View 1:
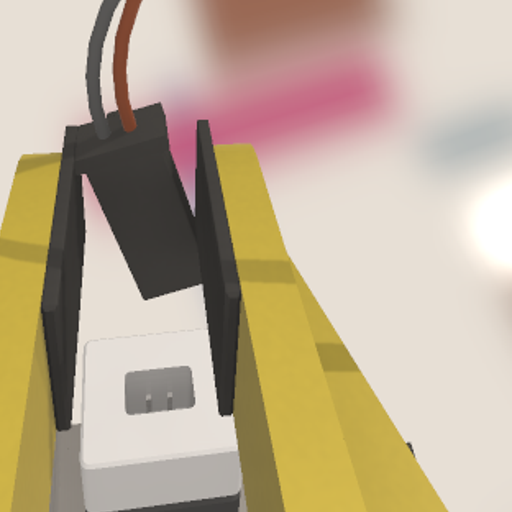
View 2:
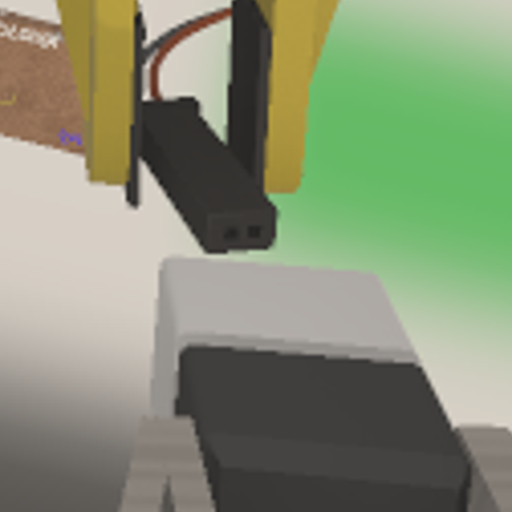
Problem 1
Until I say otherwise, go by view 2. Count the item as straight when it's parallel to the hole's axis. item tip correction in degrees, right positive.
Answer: -14
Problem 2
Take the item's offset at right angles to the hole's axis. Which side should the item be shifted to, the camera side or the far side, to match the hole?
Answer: The camera side, 3 mm.
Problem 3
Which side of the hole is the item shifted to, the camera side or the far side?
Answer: The far side, 3 mm.
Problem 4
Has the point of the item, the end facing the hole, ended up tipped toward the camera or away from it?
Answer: Away from it
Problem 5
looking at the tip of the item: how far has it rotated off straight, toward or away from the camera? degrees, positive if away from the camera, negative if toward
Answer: +6°
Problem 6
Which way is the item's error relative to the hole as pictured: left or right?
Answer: Right
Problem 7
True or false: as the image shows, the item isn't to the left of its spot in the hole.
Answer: True
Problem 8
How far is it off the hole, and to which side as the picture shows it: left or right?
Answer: 2 mm to the right
